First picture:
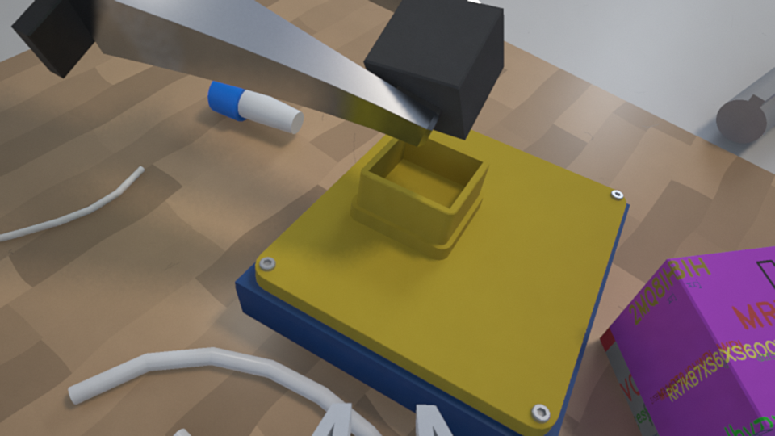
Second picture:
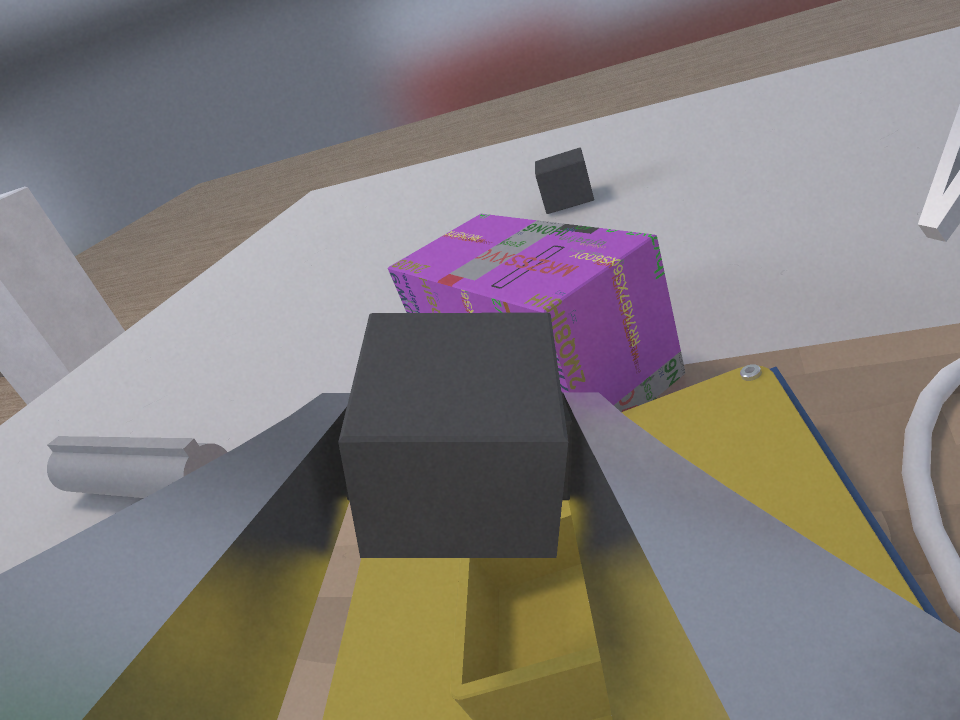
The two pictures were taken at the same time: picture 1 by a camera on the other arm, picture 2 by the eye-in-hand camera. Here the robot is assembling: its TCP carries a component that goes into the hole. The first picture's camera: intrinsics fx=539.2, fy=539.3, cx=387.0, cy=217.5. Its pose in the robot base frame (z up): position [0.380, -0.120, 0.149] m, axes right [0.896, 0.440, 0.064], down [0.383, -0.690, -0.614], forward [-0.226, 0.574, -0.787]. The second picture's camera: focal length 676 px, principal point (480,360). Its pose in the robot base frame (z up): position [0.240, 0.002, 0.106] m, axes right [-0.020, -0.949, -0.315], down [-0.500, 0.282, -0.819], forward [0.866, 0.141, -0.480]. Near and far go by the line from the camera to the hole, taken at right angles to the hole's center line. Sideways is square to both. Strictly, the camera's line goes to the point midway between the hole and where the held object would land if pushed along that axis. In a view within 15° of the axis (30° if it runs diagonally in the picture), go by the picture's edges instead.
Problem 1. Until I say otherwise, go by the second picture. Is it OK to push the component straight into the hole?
Not yet. Swing the component's rear end 21.3 degrees left and 18.6 degrees away from the camera, pivoting on its leading end. Shift the component 1.4 mm right and 1.2 mm away from the camera. Then push it straight in.

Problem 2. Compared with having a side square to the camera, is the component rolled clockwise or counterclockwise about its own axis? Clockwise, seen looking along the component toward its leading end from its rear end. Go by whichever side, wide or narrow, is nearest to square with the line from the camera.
Clockwise
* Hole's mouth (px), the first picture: (427,166)
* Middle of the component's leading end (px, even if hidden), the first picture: (442,91)
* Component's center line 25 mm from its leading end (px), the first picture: (434,40)
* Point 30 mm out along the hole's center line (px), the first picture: (443,100)
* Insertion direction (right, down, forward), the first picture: [-0.14, 0.71, 0.69]
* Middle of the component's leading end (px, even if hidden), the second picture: (461,485)
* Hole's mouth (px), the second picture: (539,587)
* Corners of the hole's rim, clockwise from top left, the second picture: (470,549), (606,503), (630,636), (461,684)
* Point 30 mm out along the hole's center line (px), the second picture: (472,489)
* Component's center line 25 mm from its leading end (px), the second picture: (457,382)
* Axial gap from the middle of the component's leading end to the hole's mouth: 32.9 mm
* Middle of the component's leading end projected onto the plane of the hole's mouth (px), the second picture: (535,594)
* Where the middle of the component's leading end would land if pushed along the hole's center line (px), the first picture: (424,163)

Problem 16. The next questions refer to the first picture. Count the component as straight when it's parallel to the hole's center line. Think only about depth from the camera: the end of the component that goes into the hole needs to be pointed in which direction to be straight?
Toward the camera

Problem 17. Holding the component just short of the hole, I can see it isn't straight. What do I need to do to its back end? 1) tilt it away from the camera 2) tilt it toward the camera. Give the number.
1

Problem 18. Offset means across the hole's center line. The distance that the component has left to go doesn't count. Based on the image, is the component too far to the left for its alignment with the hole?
Yes

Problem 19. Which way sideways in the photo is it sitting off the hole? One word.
left
